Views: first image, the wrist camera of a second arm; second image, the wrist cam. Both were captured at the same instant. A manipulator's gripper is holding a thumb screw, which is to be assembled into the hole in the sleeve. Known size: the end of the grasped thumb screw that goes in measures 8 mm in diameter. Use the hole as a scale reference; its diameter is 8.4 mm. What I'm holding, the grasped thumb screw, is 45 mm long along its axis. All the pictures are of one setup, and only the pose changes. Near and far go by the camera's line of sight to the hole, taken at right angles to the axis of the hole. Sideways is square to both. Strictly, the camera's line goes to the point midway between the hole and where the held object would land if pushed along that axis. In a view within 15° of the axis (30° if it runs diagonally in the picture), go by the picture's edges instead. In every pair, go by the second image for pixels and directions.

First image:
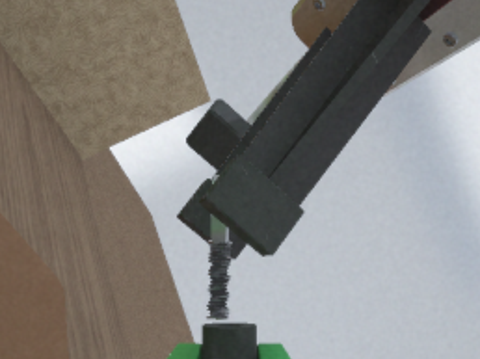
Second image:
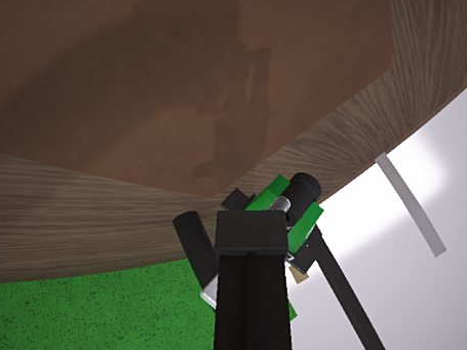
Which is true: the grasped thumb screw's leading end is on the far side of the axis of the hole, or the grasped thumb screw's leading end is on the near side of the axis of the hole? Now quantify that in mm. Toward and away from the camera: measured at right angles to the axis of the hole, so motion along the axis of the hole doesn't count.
Near side, 11.8 mm
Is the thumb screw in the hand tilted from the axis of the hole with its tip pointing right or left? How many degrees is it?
Left, 1.8°
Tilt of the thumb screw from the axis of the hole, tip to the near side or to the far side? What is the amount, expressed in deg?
Far side, 2.0°

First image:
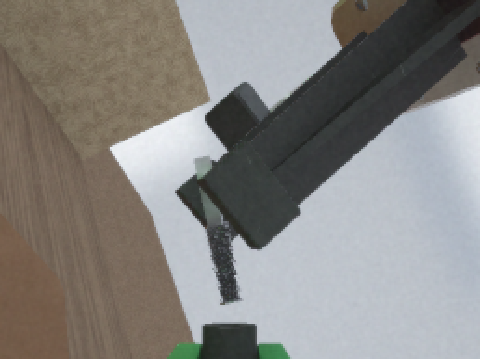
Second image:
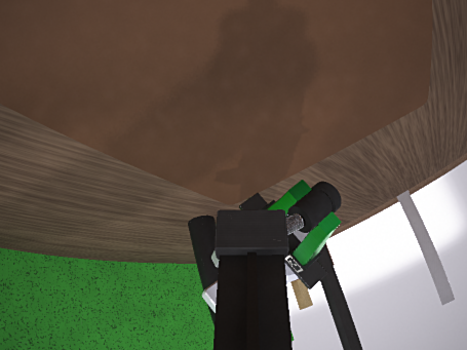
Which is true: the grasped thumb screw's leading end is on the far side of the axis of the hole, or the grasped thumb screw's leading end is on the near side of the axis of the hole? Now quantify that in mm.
Near side, 8.0 mm
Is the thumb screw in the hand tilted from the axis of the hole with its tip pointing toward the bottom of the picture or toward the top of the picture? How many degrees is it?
Down, 11.3°

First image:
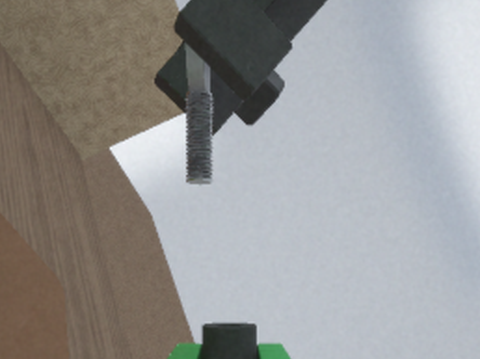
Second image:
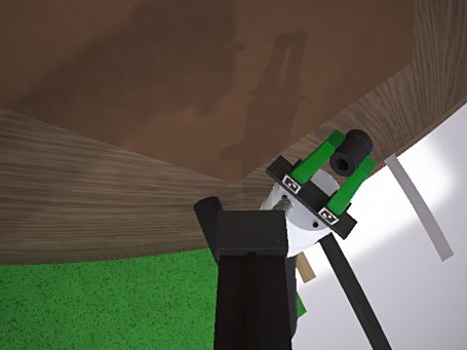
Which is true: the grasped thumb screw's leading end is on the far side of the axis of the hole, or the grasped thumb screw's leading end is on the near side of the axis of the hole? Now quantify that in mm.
Far side, 2.9 mm
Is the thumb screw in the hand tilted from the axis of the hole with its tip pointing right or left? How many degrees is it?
0.0°
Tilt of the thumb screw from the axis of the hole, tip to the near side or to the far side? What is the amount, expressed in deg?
Far side, 0.4°

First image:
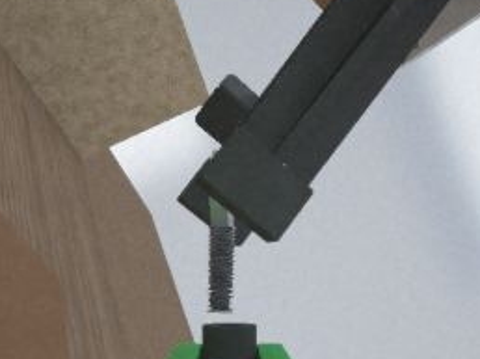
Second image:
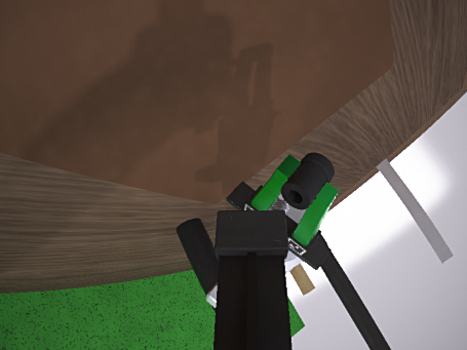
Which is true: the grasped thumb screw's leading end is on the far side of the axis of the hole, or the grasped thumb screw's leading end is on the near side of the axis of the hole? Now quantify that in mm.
Far side, 6.4 mm
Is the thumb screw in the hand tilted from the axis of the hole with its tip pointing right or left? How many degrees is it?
Left, 1.0°
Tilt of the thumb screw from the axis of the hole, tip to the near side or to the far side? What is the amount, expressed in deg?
Far side, 5.6°

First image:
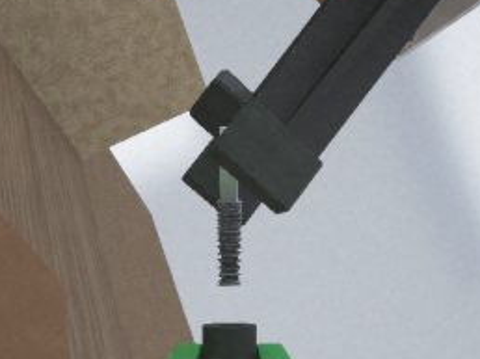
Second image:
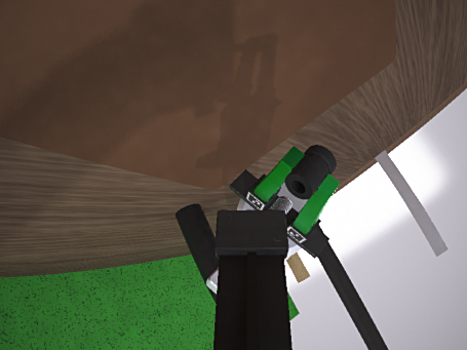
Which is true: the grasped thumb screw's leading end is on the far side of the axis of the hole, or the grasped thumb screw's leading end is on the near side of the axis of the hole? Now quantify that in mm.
0.0 mm
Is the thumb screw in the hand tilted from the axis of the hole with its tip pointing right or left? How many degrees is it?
0.0°
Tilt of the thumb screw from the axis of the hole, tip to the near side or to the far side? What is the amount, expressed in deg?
0.0°
